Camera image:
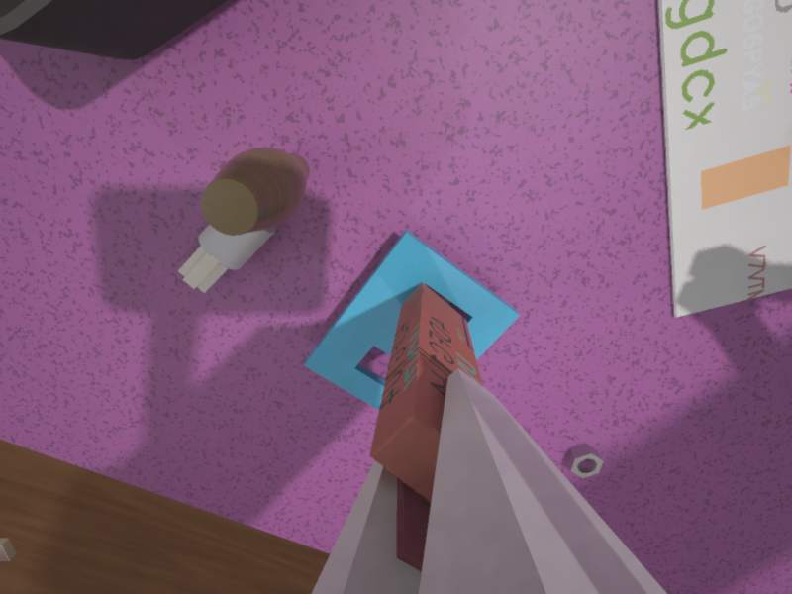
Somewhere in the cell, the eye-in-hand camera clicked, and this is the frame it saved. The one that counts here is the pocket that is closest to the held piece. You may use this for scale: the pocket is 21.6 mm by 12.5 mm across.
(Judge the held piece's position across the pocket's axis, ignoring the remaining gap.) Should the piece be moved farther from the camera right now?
Yes
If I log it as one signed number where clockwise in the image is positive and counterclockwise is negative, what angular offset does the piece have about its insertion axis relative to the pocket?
3.6°
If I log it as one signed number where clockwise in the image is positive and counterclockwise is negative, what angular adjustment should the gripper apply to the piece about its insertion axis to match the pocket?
-3.6°
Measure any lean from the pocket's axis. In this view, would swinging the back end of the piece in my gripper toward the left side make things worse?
Yes
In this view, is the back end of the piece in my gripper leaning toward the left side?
Yes
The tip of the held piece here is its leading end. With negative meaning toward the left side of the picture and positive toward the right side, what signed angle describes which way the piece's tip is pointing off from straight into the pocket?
+2.5°
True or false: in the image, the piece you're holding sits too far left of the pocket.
True
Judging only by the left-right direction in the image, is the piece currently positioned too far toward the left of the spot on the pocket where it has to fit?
Yes
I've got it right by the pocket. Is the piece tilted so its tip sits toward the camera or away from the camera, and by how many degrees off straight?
Tip away from the camera, 7.8°
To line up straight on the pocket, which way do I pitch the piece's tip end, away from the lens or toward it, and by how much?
Toward the lens, 7.8°
